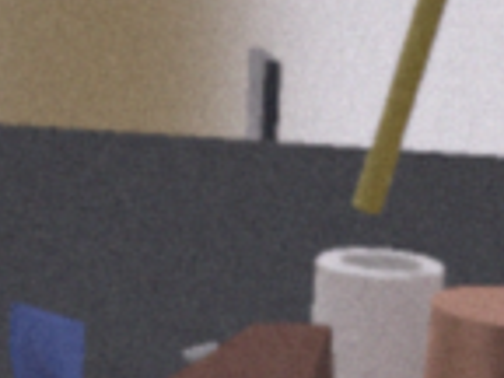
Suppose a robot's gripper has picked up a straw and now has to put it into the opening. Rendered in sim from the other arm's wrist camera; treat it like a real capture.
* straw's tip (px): (367, 207)
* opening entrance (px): (380, 261)
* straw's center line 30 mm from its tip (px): (423, 27)
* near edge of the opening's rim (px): (380, 270)
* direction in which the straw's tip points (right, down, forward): [-0.32, 0.85, 0.42]
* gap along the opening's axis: 8.5 mm
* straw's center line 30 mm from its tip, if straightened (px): (380, 14)
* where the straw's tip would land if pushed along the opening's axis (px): (363, 259)
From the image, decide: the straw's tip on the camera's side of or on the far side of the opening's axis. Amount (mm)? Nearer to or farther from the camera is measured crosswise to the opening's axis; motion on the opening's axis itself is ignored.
Unclear from this view: probably between 6.0 mm to the camera's side and 6.0 mm to the far side. I'd look again from closer, or from another side.
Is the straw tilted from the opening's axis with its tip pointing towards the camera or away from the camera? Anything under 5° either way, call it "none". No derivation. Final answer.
away
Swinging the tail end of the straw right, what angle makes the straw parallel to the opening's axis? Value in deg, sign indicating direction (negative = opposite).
-13
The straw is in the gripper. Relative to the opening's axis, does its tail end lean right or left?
right
